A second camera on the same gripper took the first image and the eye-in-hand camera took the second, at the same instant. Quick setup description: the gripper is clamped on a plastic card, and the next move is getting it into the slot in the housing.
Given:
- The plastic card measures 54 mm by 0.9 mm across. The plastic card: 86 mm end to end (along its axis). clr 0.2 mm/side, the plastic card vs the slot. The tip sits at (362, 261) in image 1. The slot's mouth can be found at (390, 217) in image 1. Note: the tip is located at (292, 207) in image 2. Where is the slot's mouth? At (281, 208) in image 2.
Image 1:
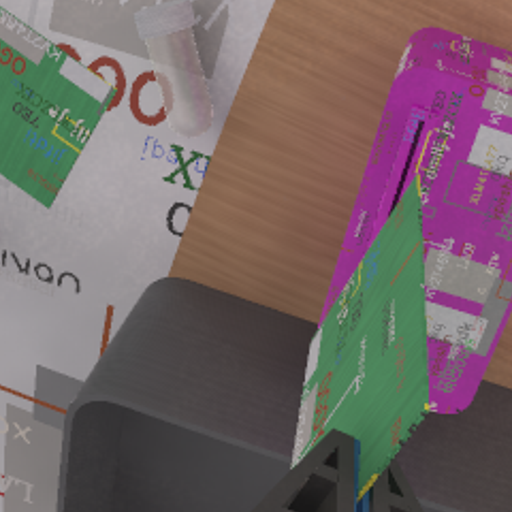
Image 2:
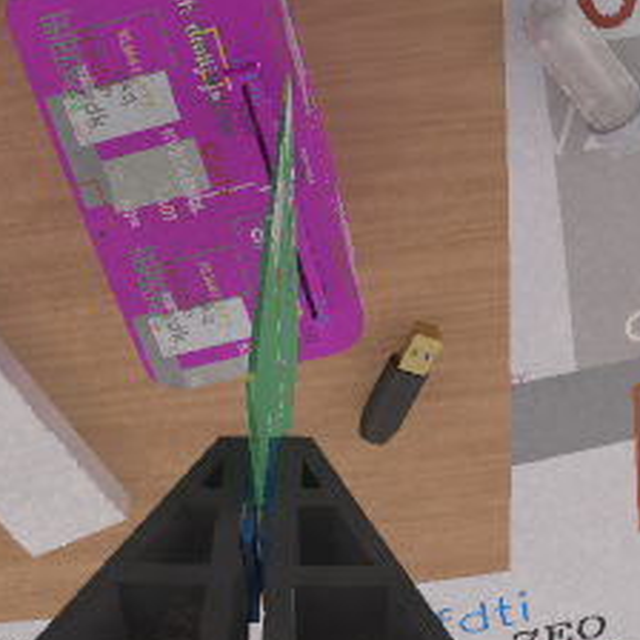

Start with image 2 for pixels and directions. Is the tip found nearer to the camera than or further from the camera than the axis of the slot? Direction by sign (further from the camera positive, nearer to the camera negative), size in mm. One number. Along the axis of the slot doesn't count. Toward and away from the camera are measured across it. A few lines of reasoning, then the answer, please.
Image 2: tip at (292, 207), slot at (281, 208)
Image 1: tip at (362, 261), slot at (390, 217)
Let g be the gap along the axis, d the offset away from image 2's camera, and s the offset to the right in image 2
s ≈ 2.1 mm
In image 2 it looks 0.0 mm out along the axis: 0.47 g + 0.88 d - 0.01 s = 0.0
In image 1 it looks 12.1 mm out along the axis: 0.43 g - 0.87 d - 0.25 s = 12.1
Solving: g = 14.1 mm, d = -7.5 mm
=> -7.5

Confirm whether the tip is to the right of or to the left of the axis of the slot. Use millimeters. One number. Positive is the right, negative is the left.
2.1

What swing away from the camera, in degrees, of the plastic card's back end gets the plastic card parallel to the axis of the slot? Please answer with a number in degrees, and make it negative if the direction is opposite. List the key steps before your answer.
If it were straight, the plastic card would be seen about 28° from end-on
It's seen about 29° from end-on
Its back end leans 29 - 28 = 1° further from the camera, so its tip points nearer to the camera
=> -1

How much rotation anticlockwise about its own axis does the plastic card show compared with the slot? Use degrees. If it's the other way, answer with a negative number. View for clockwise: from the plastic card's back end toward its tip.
-13
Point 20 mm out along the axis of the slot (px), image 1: (381, 253)
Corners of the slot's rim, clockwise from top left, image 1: (418, 124), (423, 126), (365, 301), (360, 299)
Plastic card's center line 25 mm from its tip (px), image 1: (357, 317)
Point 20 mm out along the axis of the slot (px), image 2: (284, 259)
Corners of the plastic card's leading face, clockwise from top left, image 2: (286, 78), (291, 78), (298, 322), (293, 322)
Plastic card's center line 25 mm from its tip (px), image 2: (285, 282)
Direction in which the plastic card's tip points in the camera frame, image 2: [0.00, -0.54, 0.84]
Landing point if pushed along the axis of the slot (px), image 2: (289, 173)
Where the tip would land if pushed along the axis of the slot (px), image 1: (369, 236)
